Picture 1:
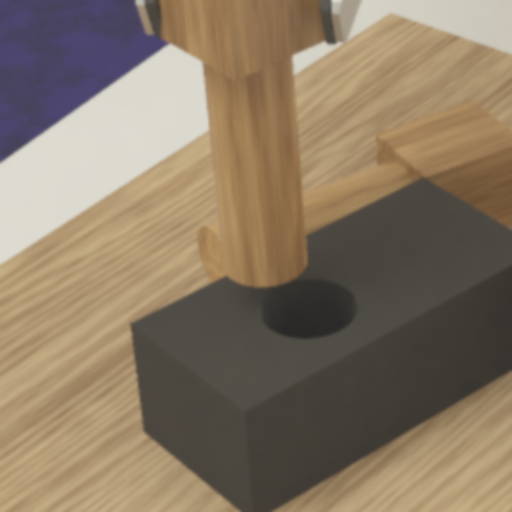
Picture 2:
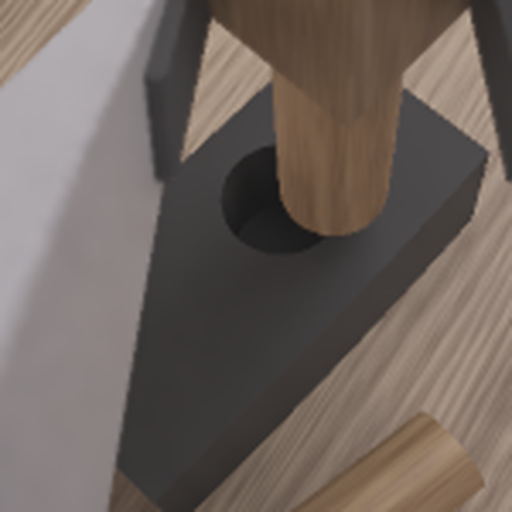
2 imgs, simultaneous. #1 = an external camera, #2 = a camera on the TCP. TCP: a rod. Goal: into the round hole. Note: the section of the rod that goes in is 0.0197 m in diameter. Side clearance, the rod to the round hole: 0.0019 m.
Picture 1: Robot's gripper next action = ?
Move the rod 9.4 mm right and 4.2 mm toward the camera. Then push it straight in.
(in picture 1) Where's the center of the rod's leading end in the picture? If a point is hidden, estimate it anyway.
(265, 262)
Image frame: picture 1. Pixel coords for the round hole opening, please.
(308, 308)
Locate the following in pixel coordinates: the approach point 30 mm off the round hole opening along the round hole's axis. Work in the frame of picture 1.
(302, 202)
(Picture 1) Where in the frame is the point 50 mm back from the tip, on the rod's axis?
(248, 73)
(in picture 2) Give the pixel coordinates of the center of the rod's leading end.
(333, 185)
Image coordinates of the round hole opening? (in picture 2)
(281, 198)
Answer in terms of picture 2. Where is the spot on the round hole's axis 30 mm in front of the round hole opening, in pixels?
(273, 124)
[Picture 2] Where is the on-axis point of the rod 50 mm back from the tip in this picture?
(338, 40)
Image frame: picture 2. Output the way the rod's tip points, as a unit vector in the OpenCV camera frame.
[-0.02, 0.56, 0.83]
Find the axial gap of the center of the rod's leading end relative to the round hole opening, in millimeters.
10.9 mm
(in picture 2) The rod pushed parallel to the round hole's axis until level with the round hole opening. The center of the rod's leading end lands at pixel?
(334, 209)
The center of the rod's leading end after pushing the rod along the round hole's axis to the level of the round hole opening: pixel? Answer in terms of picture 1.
(267, 300)
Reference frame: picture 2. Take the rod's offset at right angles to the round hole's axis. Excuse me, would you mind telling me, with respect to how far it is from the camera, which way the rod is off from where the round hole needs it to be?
Too near the camera
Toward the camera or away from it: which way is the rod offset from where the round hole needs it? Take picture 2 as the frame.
Toward
